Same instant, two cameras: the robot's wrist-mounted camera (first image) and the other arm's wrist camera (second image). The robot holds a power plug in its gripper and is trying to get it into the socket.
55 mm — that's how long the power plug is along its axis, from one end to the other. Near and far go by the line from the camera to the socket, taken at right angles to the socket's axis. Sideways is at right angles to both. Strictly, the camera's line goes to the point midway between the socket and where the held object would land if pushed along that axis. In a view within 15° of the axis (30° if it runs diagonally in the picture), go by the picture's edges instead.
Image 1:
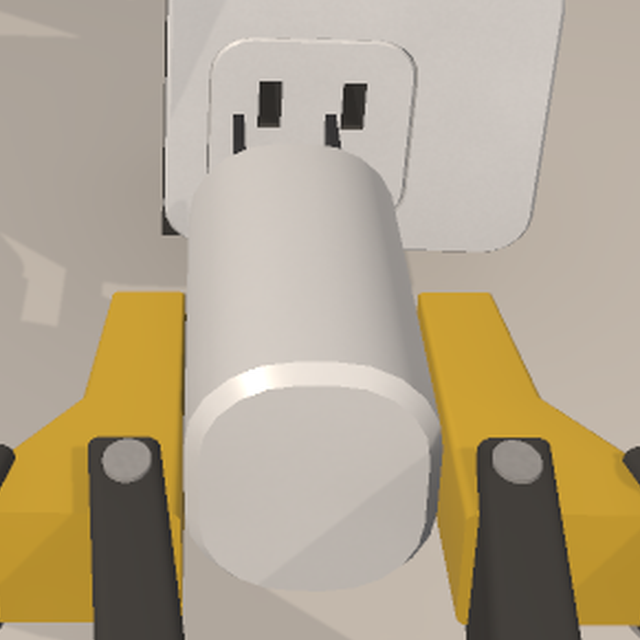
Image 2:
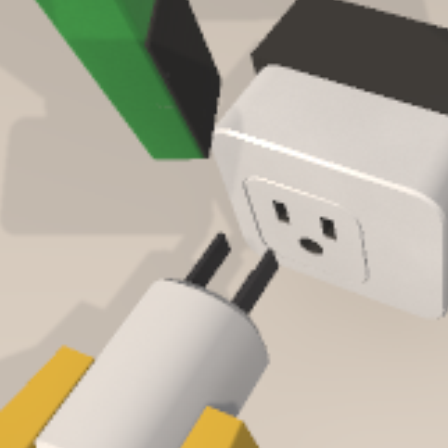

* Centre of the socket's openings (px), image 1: [309, 134]
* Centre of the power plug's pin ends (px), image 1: [283, 162]
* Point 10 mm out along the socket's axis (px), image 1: [314, 173]
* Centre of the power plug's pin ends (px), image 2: [255, 261]
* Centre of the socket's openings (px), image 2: [307, 232]
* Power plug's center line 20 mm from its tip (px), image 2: [206, 334]
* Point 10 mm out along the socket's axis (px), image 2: [287, 265]
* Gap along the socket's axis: 0.0143 m
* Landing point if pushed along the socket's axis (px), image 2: [286, 214]
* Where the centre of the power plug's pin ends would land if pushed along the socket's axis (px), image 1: [278, 105]

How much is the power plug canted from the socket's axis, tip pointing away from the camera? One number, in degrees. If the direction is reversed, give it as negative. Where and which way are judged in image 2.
0

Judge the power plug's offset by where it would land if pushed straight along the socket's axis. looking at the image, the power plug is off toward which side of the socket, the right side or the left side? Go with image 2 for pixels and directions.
the left side

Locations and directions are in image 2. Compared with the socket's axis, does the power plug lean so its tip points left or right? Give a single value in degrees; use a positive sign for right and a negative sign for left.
0

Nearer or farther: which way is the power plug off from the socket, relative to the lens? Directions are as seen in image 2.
Nearer

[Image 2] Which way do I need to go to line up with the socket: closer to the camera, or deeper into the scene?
Deeper into the scene.

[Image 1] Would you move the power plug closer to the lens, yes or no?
No

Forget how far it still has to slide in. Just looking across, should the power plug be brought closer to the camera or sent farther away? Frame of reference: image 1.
farther away
